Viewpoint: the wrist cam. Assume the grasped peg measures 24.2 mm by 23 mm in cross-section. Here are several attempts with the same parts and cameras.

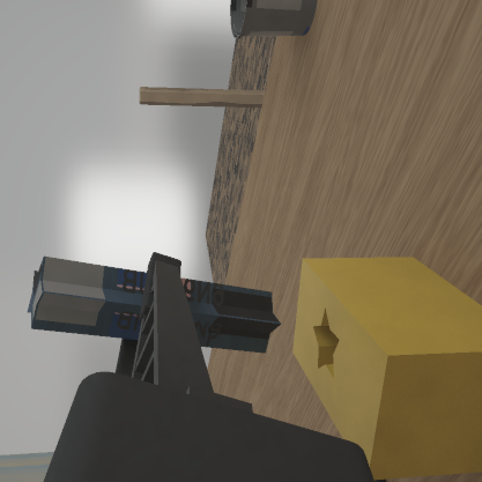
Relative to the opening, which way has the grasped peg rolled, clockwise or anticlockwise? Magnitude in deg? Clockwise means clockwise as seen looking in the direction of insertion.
12° clockwise
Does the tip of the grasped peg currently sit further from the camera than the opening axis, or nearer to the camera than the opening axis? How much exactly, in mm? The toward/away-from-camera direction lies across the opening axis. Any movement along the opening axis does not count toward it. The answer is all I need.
8.2 mm further
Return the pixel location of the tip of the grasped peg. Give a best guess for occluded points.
(263, 321)
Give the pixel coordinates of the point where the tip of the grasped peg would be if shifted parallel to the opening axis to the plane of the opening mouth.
(316, 320)
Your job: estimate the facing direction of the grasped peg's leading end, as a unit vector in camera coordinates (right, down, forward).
[0.90, 0.18, 0.41]

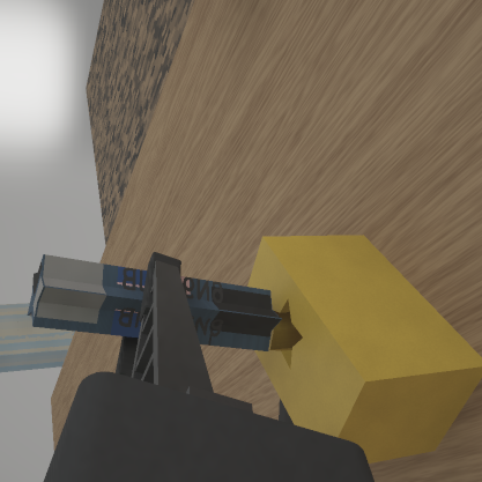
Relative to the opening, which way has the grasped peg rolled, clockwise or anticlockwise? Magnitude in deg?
10° anticlockwise
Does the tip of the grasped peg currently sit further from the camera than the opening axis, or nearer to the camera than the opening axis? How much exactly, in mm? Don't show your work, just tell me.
5.2 mm further
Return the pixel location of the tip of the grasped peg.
(264, 321)
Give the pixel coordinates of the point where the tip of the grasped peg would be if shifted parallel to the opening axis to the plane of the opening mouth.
(275, 320)
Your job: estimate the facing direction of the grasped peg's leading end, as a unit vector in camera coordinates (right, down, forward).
[0.90, 0.18, 0.41]

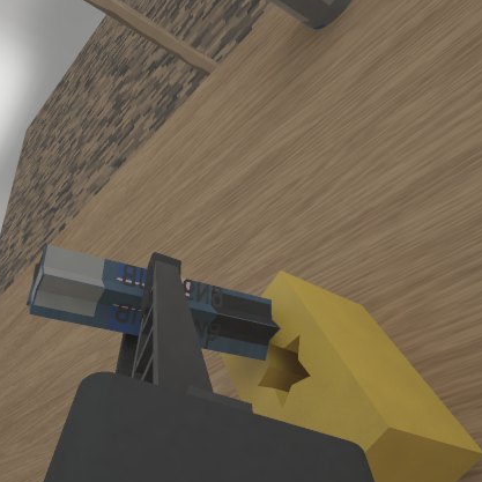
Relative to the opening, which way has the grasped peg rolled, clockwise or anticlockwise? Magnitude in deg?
8° anticlockwise
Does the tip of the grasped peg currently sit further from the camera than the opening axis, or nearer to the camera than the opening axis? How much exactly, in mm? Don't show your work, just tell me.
14.8 mm further
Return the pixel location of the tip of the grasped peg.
(263, 330)
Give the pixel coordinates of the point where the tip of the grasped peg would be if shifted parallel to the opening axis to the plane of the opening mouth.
(267, 332)
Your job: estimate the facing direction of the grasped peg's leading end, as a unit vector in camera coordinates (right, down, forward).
[0.89, 0.26, 0.37]

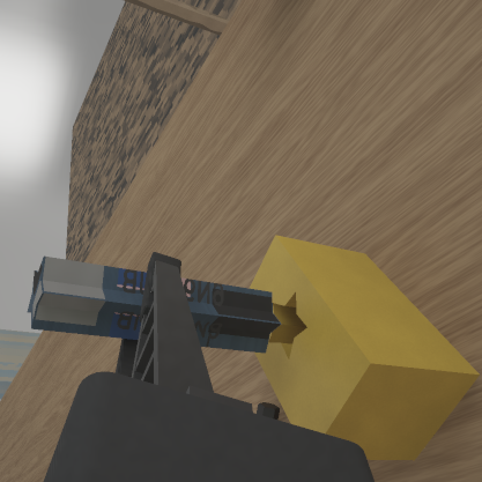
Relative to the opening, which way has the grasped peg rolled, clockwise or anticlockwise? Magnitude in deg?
0°
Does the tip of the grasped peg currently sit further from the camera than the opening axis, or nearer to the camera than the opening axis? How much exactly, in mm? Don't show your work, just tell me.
0.0 mm
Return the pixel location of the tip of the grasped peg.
(263, 321)
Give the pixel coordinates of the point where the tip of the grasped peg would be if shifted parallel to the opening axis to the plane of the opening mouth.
(286, 324)
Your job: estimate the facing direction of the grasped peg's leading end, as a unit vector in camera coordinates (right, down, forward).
[0.90, 0.18, 0.41]

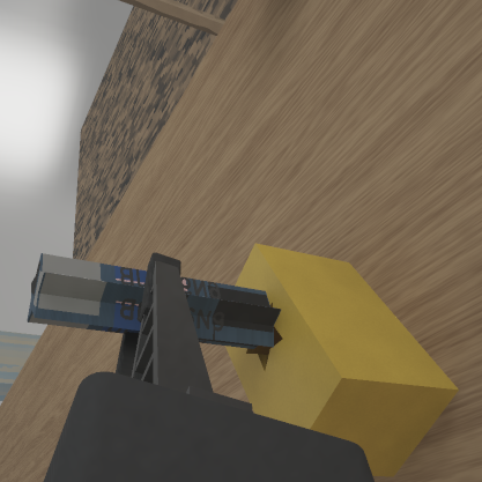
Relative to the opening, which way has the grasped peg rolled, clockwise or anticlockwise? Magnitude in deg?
27° anticlockwise
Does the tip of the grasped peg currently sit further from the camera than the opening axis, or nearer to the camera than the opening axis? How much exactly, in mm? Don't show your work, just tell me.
0.8 mm nearer
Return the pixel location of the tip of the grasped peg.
(264, 322)
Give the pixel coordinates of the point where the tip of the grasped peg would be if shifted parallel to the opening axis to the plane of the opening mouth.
(265, 322)
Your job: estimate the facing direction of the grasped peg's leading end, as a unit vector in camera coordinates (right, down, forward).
[0.90, 0.19, 0.39]
